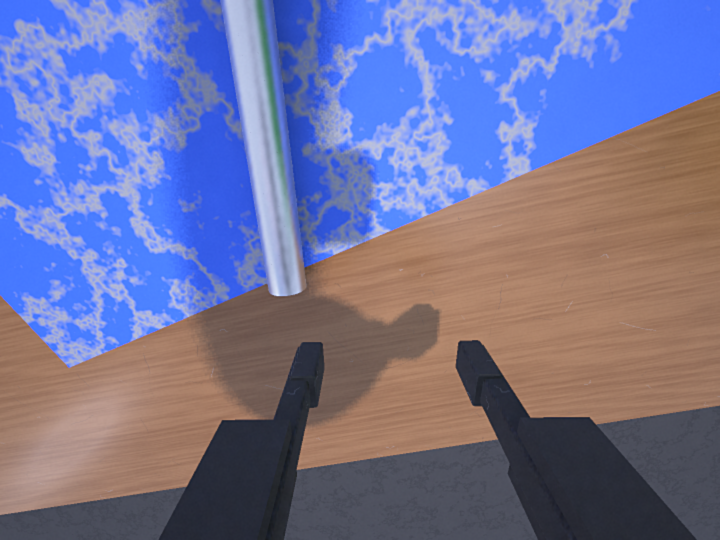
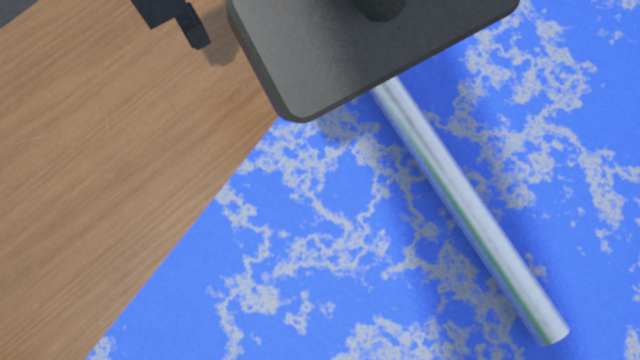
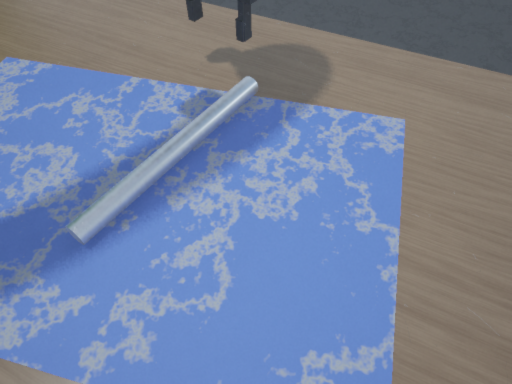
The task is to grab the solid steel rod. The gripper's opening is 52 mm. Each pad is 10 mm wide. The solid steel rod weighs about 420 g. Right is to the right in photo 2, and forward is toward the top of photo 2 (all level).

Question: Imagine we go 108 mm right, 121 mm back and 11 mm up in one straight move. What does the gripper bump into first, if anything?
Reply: Nothing
